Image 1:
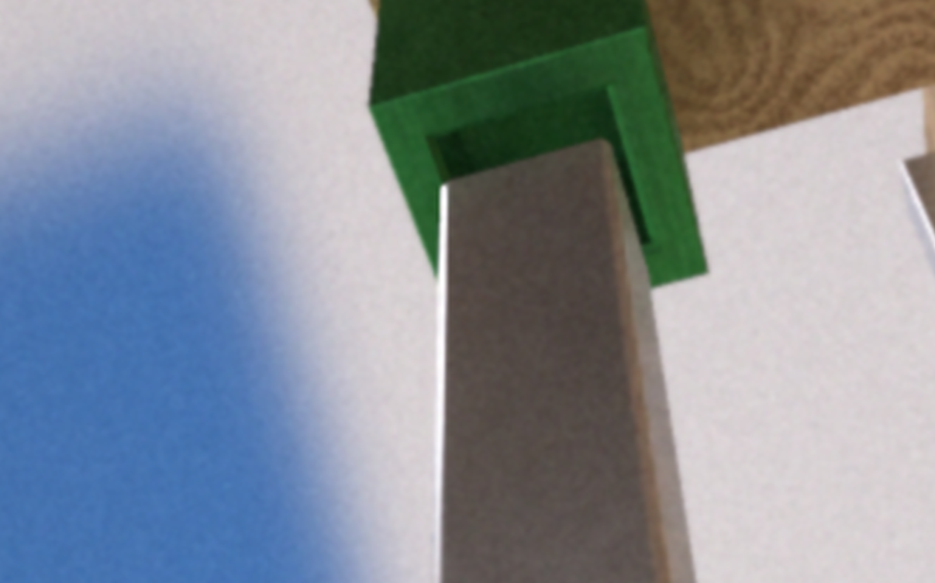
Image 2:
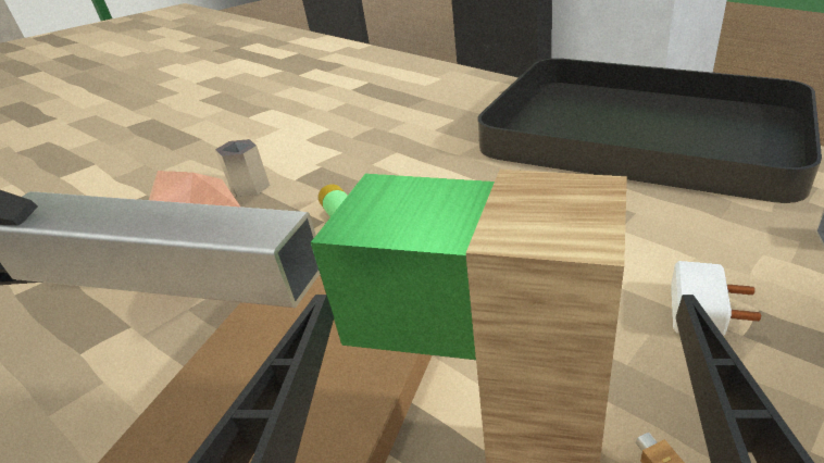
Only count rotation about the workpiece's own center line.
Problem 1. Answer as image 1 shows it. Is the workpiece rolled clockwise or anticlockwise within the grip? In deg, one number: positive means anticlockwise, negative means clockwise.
+15
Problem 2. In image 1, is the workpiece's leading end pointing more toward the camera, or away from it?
away
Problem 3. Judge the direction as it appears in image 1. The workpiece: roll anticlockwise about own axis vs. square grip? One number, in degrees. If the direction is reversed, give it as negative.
+15
